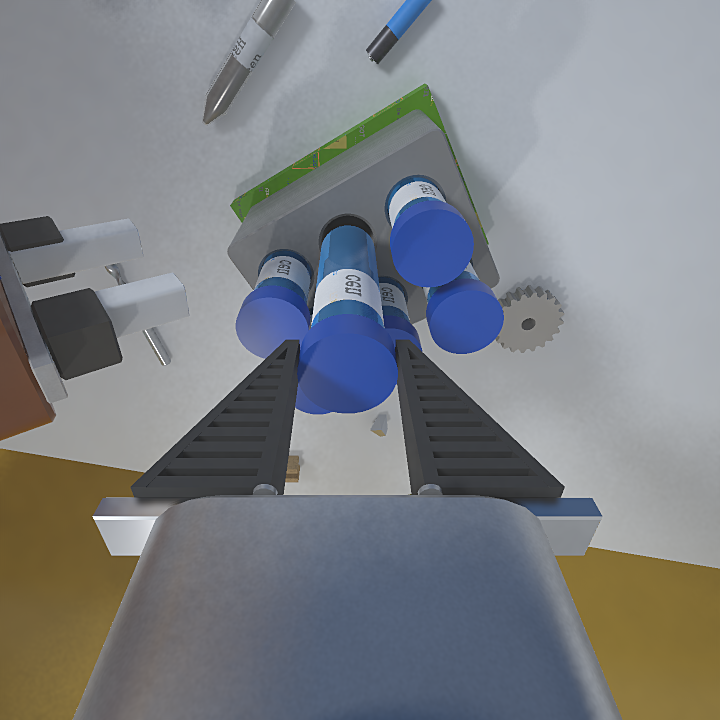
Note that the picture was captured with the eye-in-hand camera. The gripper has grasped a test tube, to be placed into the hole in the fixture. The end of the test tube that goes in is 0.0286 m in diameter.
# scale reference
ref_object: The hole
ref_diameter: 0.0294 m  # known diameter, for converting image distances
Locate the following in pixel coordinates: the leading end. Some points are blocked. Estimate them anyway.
(347, 251)
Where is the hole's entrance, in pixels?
(347, 243)
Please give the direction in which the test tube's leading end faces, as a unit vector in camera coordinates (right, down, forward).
[0.00, -0.59, 0.81]
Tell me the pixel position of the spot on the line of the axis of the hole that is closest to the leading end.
(347, 251)
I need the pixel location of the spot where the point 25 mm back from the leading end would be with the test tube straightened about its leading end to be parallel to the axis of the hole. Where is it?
(347, 270)
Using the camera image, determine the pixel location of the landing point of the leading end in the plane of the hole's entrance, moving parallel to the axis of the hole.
(347, 243)
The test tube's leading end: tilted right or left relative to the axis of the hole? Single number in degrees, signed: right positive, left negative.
0
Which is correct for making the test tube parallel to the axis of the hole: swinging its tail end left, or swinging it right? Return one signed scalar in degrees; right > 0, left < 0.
0
